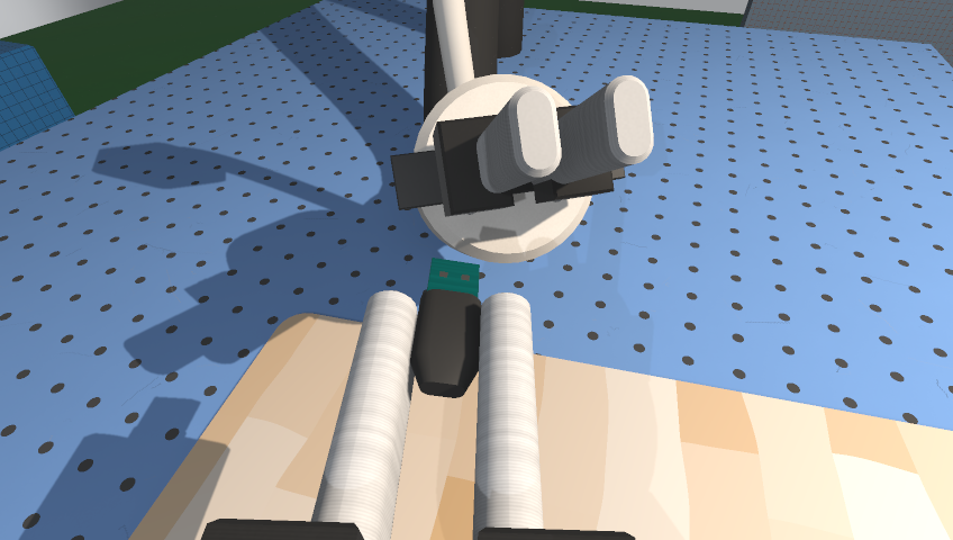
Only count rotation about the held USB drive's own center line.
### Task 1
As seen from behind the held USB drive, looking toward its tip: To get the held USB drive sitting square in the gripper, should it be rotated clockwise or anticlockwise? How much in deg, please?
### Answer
Anticlockwise, 10°
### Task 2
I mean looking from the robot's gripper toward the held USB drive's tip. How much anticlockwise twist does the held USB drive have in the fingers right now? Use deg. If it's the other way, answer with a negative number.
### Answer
-10
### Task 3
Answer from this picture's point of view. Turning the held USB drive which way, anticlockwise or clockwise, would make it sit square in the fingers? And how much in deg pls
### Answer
Anticlockwise, 10°
